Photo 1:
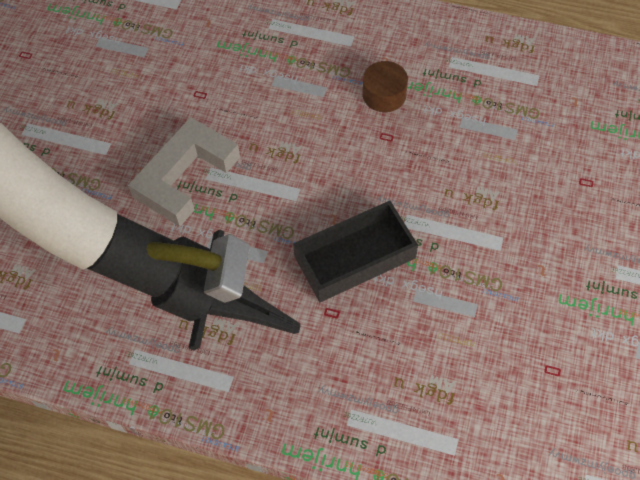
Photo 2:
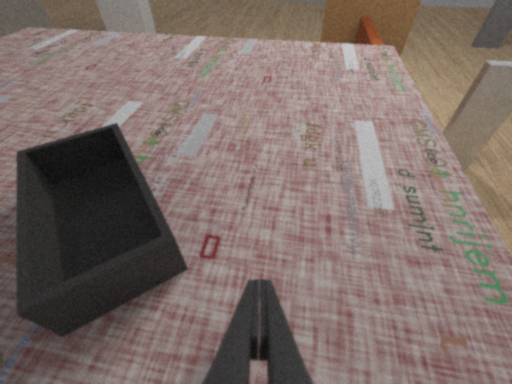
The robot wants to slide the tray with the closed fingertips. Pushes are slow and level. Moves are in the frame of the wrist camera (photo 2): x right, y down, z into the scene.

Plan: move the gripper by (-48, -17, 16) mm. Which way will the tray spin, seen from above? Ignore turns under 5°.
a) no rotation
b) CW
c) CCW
a

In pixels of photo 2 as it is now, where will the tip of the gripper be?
(158, 238)

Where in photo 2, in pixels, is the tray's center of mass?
(99, 210)

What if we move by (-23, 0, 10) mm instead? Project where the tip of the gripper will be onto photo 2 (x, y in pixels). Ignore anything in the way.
(208, 278)

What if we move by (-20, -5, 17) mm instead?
(217, 263)
